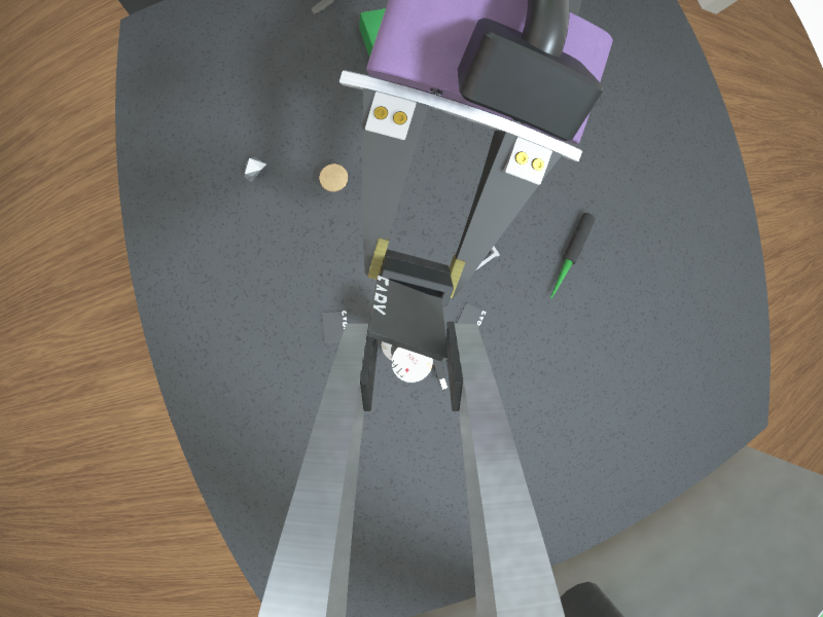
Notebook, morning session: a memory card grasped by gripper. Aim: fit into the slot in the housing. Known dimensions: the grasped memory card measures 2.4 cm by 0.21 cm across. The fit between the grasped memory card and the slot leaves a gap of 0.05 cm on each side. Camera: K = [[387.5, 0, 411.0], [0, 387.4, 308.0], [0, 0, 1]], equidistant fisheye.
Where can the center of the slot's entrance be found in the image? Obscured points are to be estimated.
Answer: (416, 289)
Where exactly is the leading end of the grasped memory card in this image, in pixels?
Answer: (409, 290)
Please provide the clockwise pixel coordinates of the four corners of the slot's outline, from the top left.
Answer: (389, 279), (443, 292), (441, 298), (387, 285)
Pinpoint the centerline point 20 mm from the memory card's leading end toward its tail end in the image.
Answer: (409, 323)
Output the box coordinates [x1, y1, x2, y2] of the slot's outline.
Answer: [387, 279, 443, 298]
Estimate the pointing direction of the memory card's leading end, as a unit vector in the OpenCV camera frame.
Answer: [0.00, -0.55, 0.84]
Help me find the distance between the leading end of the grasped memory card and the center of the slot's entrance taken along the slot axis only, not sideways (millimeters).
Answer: 31.9
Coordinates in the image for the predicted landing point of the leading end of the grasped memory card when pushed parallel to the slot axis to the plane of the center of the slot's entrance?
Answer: (408, 253)
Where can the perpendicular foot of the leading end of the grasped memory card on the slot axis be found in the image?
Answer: (418, 330)
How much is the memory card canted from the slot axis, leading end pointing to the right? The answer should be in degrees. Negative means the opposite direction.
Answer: 1
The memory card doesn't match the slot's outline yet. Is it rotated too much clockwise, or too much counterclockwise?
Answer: It's rotated too much clockwise.
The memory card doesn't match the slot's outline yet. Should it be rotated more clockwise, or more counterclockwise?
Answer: It should be rotated more counterclockwise.
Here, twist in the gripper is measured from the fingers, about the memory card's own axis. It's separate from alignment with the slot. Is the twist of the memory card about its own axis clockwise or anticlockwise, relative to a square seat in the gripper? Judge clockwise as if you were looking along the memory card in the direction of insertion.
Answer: clockwise
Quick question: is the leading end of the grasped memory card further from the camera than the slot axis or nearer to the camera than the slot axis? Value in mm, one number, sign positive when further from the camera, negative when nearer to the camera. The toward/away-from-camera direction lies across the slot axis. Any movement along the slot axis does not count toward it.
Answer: -17.5
